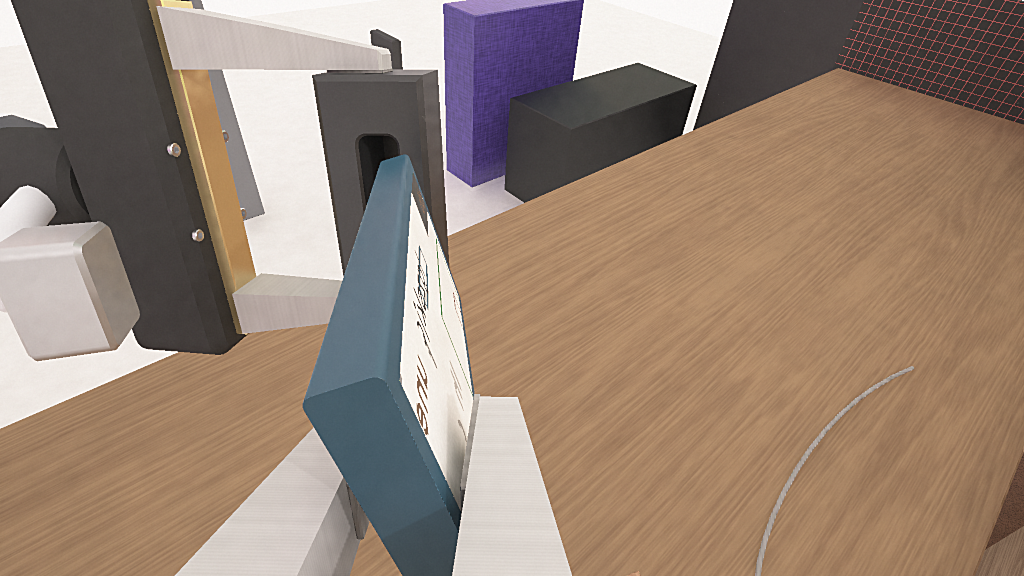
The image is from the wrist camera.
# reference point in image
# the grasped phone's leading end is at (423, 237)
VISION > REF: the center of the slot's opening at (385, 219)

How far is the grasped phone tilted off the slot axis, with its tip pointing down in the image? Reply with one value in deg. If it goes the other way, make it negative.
0
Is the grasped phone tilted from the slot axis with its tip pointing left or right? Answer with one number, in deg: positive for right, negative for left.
-10
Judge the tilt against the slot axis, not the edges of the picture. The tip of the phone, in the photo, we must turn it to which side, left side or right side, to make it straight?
right
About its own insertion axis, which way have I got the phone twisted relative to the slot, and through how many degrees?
Counterclockwise, through 15 degrees.
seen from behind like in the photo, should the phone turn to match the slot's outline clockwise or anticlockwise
clockwise
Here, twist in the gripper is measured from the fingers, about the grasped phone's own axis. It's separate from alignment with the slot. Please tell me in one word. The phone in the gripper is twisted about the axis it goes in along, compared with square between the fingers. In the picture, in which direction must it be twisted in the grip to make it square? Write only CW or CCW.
CW
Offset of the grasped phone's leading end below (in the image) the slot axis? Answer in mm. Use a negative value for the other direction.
0
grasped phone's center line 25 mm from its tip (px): (423, 266)
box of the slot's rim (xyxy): [356, 136, 410, 291]
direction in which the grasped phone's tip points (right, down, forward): [-0.16, -0.43, 0.89]
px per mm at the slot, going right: 2.7
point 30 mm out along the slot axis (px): (362, 248)
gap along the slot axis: 18 mm
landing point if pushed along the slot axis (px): (432, 219)
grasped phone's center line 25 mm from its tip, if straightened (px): (407, 266)
